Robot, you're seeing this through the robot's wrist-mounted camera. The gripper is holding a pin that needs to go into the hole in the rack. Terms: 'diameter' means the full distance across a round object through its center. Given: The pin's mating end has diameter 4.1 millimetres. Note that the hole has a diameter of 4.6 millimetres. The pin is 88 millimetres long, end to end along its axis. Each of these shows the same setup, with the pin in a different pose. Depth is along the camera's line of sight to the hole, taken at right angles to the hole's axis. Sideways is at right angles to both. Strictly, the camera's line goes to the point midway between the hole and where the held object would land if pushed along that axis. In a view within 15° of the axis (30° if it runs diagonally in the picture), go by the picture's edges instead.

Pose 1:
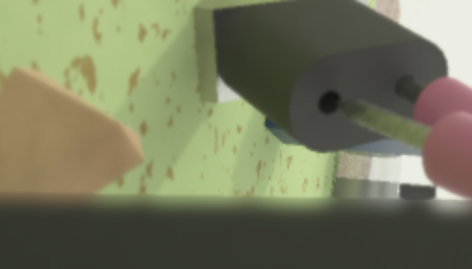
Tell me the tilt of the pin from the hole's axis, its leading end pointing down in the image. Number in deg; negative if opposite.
7.0

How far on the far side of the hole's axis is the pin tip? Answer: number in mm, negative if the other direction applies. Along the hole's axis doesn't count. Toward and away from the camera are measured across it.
1

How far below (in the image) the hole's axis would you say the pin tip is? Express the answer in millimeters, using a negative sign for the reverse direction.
-1

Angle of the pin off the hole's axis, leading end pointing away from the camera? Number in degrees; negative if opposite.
4.6

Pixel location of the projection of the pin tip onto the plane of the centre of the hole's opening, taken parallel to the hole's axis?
(336, 101)

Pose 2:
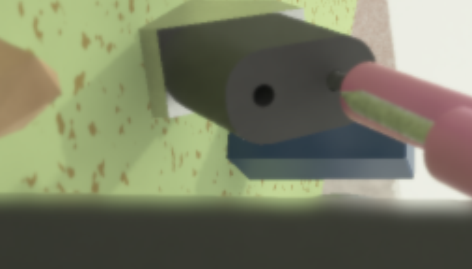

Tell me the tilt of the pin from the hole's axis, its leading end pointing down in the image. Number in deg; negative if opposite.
-1.7

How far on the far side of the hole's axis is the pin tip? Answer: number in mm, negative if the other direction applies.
0

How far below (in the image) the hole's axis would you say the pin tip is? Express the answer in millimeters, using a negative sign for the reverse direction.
-6

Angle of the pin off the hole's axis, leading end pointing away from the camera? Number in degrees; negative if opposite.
0.0

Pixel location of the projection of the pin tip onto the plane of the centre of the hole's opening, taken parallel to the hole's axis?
(278, 68)

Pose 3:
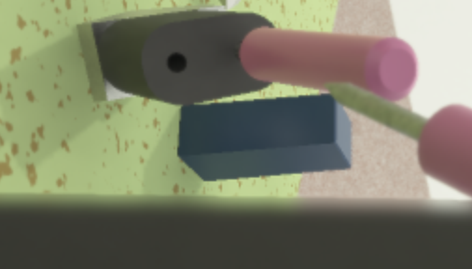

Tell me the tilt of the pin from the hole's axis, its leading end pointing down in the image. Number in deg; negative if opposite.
-9.8

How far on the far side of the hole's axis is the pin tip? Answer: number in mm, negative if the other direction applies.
-1

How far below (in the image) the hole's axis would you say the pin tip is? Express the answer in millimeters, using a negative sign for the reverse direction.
0

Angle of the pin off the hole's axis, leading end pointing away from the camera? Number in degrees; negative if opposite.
-6.1

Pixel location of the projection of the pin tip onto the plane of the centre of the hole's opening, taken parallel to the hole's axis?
(172, 61)
